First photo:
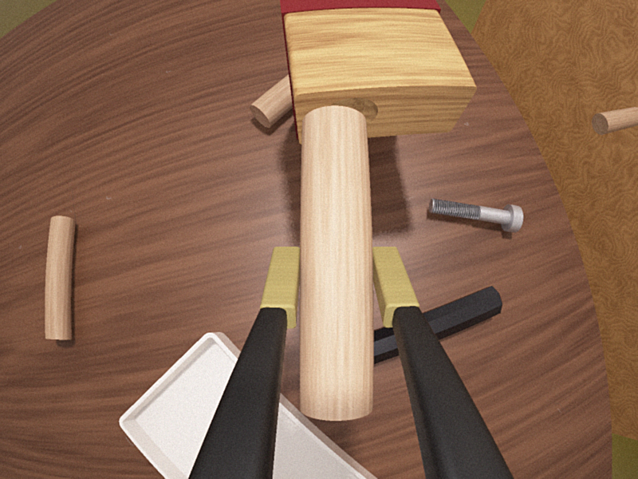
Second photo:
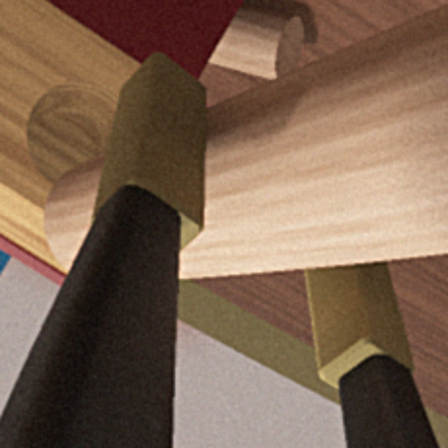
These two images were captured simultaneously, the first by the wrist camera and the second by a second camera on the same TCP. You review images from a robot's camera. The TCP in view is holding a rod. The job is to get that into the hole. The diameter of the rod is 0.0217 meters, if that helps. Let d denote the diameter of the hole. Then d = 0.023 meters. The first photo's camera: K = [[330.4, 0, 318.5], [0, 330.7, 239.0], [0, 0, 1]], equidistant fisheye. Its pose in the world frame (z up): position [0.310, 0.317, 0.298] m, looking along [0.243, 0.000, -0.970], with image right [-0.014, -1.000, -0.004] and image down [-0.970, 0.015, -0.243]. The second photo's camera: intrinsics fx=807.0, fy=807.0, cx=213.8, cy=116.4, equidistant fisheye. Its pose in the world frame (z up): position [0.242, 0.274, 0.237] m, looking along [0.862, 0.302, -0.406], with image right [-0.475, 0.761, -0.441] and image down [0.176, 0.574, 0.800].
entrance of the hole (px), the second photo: (84, 136)
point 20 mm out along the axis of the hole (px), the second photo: (111, 110)
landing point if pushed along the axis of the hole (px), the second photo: (84, 230)
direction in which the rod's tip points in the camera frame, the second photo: [-0.51, 0.21, 0.84]
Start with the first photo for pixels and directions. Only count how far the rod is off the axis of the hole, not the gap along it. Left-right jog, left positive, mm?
-6.3 mm
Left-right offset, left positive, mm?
6.3 mm
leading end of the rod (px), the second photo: (102, 221)
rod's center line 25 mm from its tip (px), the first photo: (335, 192)
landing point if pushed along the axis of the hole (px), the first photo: (328, 92)
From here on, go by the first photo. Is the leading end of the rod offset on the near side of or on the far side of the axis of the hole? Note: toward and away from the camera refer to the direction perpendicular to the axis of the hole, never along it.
near side
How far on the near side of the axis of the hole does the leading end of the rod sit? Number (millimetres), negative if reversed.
17.1
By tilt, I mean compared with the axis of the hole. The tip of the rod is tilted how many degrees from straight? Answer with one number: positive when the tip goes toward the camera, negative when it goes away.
+1.6°
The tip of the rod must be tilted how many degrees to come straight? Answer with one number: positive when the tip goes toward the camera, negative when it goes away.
-1.6°
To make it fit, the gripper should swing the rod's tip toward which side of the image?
Left
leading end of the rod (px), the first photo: (334, 123)
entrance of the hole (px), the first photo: (350, 115)
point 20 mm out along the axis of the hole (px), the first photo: (359, 158)
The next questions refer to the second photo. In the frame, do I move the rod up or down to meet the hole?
up
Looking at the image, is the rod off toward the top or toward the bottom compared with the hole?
It's off toward the bottom of the image.
